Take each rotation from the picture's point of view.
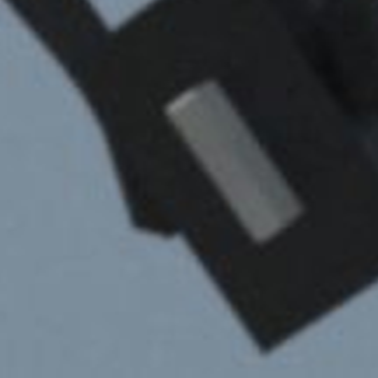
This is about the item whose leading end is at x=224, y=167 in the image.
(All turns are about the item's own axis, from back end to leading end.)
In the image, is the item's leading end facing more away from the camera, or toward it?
Toward

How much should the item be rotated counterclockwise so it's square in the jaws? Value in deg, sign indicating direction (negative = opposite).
-4
